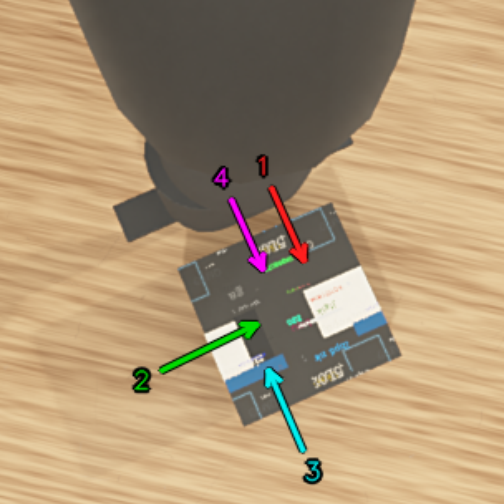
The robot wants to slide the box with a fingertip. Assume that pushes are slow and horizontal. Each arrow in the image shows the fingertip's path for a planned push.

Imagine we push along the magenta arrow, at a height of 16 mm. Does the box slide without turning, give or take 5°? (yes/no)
yes
